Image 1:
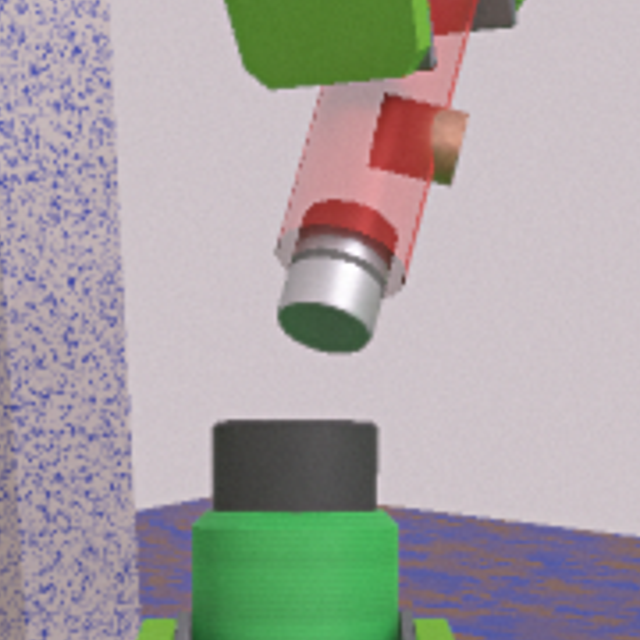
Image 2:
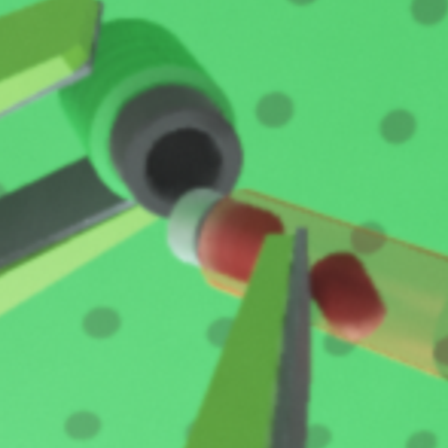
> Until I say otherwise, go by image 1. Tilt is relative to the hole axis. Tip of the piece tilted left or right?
Left
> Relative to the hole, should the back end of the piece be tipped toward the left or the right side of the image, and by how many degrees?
Toward the left side, 13 degrees
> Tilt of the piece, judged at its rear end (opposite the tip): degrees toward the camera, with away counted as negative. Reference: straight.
-26°
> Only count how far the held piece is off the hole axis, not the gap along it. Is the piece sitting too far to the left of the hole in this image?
No
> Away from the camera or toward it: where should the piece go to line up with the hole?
Away from it
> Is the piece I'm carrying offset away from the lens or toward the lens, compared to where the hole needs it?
It's offset toward the lens.
